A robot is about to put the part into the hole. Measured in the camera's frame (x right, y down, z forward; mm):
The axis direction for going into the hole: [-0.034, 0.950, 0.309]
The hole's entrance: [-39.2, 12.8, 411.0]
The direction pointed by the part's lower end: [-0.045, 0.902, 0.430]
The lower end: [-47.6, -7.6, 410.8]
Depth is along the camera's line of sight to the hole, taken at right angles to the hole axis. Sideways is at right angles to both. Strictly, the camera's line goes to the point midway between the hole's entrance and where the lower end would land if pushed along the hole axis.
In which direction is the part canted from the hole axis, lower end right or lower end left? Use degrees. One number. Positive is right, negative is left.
0
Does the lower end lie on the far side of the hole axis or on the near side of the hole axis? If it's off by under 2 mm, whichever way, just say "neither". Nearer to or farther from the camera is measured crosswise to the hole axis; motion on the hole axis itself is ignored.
Far side
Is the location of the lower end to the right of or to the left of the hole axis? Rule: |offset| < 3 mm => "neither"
Left
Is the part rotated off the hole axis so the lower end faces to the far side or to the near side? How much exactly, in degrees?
7° to the far side
